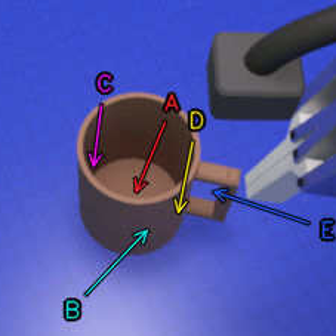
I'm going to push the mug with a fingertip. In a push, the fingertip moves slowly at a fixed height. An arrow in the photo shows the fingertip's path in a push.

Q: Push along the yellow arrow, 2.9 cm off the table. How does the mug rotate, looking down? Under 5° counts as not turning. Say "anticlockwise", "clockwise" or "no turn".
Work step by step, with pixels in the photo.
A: The push goes from (192, 141) to (178, 212).
In the photo, it goes mostly down.
The center of mass is at (143, 183). Projected to the push's height, it's at (142, 191).
The push's line passes right of the center of mass.
Pushing down, right of the center of mass, turns it clockwise.
Answer: clockwise
